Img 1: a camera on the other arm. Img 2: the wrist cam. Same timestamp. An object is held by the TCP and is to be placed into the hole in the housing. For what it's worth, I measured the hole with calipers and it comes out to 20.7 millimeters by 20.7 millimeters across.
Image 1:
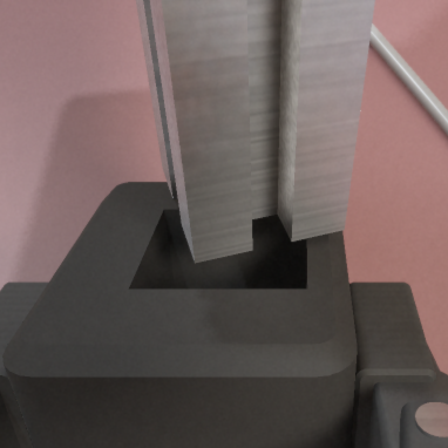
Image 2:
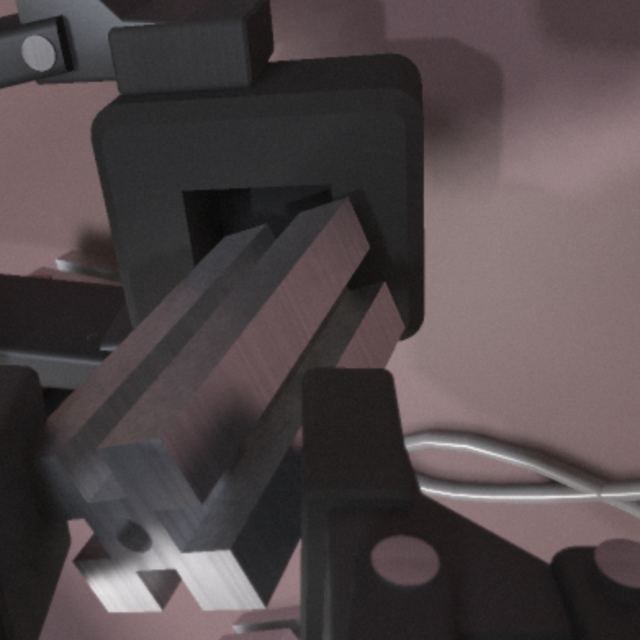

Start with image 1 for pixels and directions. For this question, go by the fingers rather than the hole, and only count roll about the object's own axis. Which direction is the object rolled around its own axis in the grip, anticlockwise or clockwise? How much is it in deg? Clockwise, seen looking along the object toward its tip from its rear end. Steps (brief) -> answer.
Across its tip, its midline runs from (177, 212) to (316, 184)
Square in the fingers, that would run from (178, 190) to (321, 205)
So it's rolled about 27° anticlockwise
Answer: Anticlockwise, 27 degrees

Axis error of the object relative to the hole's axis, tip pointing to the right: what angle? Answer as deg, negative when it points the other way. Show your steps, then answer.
Tip at (249, 197)
20 mm back along its center line: (245, 59)
If it were straight, that would be at (241, 44)
The difference has a component of 2.6 px to the right
At about 8.66 px/mm, that's 2.6 / 8.66 = 0.3 mm
Its rear end leans asin(0.3 / 20) = 1° that way, so its tip points to the left
Answer: -1

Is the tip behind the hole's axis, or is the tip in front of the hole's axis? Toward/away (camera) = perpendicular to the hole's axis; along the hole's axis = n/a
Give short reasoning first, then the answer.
Image 1: tip at (249, 197), hole at (227, 244)
Image 2: tip at (313, 281), hole at (263, 257)
Let g be the gap along the axis, d the offset away from image 1's camera, and s the offset to the right in image 1
s ≈ 3.3 mm
In image 1 it looks 6.2 mm out along the axis: 0.87 g + 0.49 d - 0.01 s = 6.2
In image 2 it looks 7.7 mm across the axis (right is positive): 0.85 d + 0.52 s = 7.7
Solving: g = 3.2 mm, d = 7.0 mm
Answer: Behind

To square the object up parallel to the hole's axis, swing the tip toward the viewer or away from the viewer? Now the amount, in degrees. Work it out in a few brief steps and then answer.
If it were straight, the object would be seen about 65° from end-on
It's seen about 51° from end-on
Its rear end leans 65 - 51 = 14° toward the viewer, so its tip points away from the viewer
Answer: Toward, 14 degrees

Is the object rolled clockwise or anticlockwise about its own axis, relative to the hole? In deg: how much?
Anticlockwise, 21 degrees

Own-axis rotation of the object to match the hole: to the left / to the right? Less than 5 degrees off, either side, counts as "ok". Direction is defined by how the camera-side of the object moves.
Left

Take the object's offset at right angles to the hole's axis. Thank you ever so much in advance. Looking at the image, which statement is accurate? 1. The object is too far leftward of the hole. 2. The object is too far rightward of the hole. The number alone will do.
2

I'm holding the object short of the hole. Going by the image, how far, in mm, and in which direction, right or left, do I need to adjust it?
3.3 mm, left
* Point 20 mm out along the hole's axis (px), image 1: (215, 88)
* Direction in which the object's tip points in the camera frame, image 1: [-0.04, 0.67, 0.74]
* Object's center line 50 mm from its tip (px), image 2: (131, 535)
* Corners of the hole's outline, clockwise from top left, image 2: (181, 190), (331, 184), (340, 320), (203, 322)
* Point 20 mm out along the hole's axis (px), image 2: (238, 325)
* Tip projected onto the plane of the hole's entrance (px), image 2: (316, 271)
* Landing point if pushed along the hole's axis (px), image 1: (250, 218)
